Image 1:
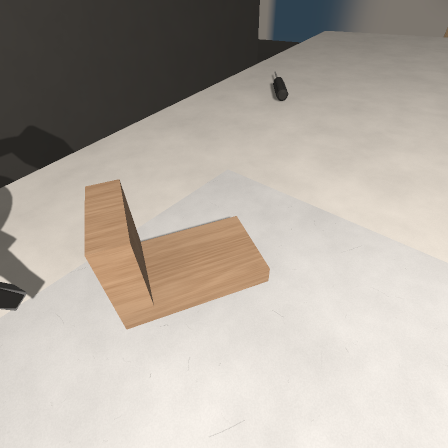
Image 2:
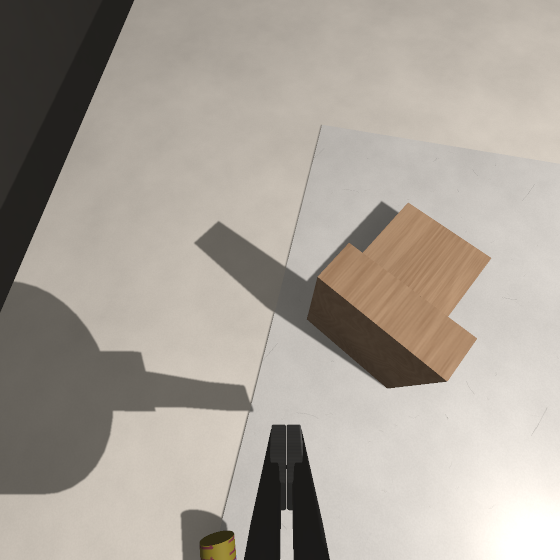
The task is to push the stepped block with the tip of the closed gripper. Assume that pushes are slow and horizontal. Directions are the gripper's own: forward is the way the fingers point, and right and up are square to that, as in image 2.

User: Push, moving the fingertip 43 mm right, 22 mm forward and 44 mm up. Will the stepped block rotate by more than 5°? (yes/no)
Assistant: no
